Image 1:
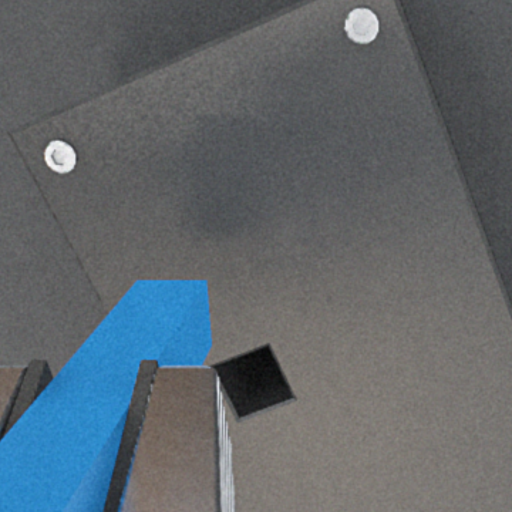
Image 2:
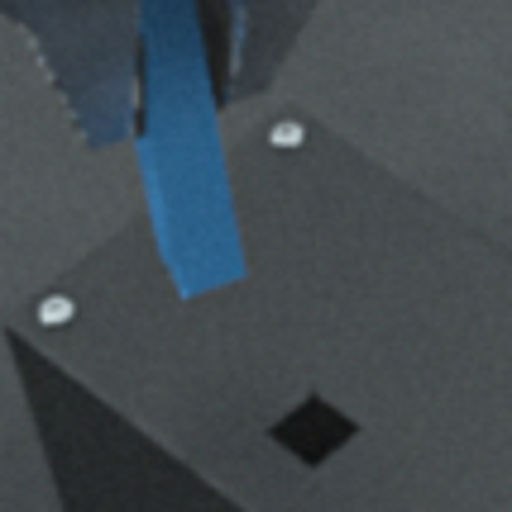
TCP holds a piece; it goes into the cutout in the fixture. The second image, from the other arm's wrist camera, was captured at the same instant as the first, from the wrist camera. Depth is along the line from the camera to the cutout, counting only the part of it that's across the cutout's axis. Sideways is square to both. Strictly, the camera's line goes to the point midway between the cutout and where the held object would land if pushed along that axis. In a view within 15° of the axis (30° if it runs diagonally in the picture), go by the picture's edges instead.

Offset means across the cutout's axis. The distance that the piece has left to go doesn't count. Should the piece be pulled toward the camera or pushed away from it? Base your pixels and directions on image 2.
pulled
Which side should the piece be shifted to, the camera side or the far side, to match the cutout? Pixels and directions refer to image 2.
The camera side, 14.9 mm.
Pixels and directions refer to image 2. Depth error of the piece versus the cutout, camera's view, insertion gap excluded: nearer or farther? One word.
farther
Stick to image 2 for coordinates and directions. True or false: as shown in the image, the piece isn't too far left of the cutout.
False
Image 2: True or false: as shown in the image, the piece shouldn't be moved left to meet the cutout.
True
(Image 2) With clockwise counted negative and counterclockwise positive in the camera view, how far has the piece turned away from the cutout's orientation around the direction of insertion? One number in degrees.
-22°
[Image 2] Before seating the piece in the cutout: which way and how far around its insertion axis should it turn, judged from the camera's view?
counterclockwise 22°
